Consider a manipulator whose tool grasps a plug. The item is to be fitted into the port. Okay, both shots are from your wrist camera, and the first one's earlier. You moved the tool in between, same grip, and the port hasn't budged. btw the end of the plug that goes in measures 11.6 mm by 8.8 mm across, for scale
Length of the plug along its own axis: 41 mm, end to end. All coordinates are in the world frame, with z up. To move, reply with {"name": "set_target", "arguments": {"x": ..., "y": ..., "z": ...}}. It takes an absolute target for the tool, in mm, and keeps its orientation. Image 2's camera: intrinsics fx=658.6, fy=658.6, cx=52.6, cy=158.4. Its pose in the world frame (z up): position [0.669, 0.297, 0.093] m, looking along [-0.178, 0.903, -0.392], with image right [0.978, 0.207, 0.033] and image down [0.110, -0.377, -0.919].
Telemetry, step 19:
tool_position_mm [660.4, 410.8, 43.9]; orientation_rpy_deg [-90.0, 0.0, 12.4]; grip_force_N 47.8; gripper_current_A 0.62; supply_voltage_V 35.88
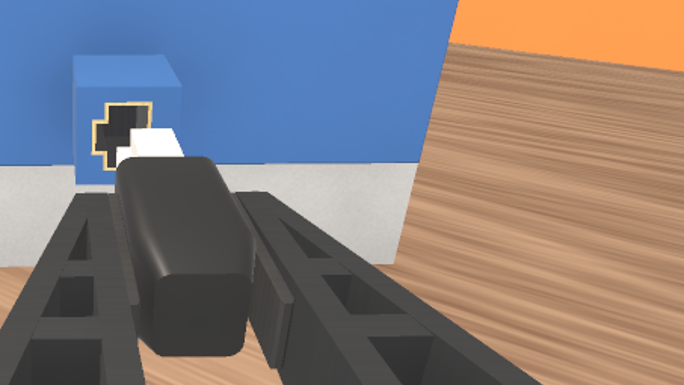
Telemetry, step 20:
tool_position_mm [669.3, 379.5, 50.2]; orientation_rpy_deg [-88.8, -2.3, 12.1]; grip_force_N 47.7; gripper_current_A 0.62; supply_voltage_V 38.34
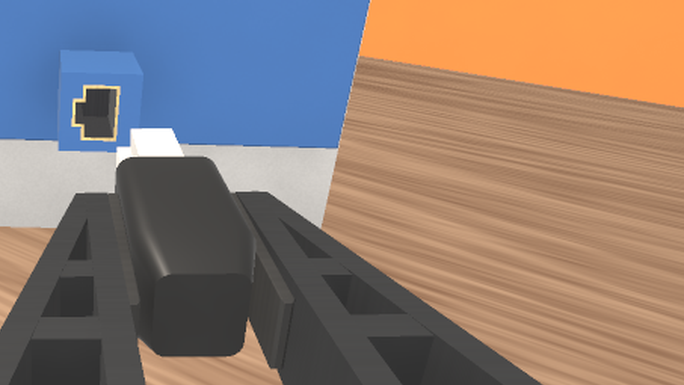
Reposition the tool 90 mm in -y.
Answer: {"name": "set_target", "arguments": {"x": 669.3, "y": 289.5, "z": 50.2}}

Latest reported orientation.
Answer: [-88.8, -2.3, 12.1]
